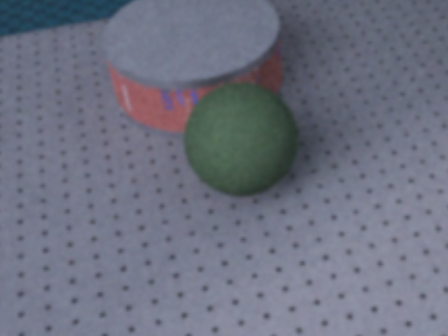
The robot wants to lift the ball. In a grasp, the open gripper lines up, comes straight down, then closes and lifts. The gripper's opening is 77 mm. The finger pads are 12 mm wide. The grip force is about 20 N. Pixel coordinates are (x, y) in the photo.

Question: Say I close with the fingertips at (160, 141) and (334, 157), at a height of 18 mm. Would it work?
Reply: Yes.
